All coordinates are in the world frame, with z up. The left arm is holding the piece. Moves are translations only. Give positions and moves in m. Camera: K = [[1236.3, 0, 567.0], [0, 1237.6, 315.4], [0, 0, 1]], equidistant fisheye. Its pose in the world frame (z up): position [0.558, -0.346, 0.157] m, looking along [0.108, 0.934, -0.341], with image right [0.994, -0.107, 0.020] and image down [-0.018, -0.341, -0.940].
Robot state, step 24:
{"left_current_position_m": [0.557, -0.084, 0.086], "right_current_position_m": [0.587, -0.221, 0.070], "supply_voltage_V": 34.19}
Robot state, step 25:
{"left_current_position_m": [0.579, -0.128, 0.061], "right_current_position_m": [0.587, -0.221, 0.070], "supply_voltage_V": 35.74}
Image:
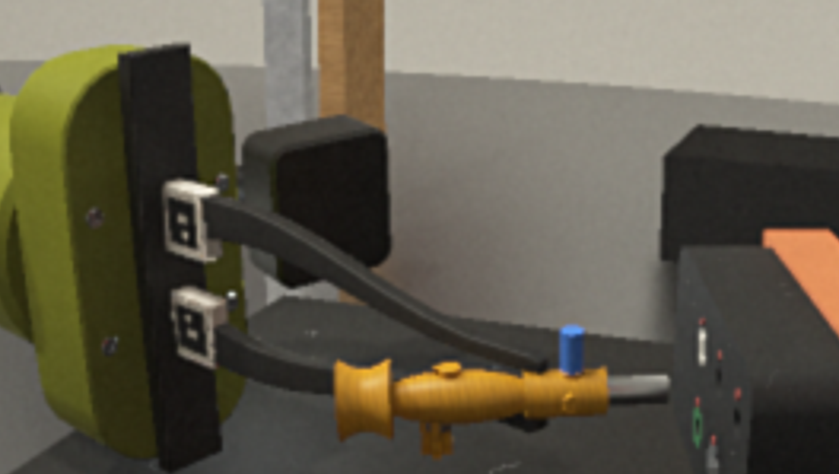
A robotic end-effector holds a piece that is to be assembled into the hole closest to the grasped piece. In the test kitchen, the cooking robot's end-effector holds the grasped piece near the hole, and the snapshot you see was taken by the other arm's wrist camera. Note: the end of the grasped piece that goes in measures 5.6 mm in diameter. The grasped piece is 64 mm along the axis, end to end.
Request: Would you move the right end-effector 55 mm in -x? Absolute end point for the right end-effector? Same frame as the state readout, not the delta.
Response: [0.532, -0.221, 0.070]
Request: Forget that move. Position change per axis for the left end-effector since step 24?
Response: [0.022, -0.044, -0.025]
